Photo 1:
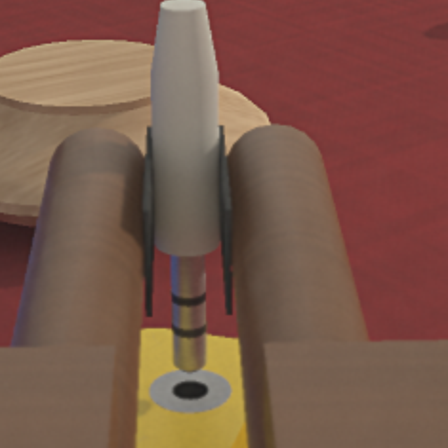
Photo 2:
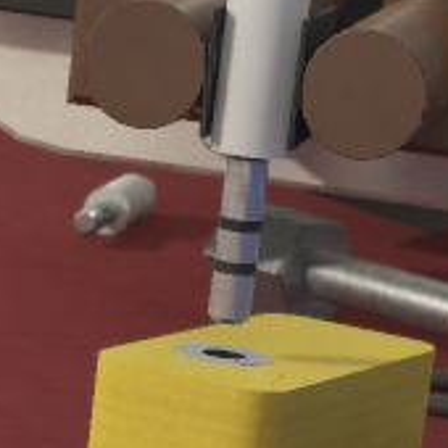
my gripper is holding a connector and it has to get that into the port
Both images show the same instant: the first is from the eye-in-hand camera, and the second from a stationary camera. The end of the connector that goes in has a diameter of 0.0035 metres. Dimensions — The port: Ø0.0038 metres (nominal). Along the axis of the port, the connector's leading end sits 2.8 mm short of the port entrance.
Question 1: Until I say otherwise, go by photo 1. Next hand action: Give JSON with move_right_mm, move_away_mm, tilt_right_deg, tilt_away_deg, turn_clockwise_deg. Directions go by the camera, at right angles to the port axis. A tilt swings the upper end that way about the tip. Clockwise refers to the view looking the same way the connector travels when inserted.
{"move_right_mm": 0.0, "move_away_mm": 0.0, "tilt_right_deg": 0, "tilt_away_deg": 0, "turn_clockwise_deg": 0}
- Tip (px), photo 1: [189, 366]
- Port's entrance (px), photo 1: [190, 390]
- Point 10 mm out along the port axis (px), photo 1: [188, 302]
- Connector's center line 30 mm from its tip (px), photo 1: [184, 92]
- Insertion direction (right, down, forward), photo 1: [0.02, 0.97, 0.25]
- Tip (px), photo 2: [228, 321]
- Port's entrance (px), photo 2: [224, 354]
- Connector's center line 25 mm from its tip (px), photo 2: [266, 15]
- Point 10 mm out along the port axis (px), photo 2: [239, 235]
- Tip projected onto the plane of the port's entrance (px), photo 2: [224, 354]
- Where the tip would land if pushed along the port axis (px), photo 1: [190, 390]
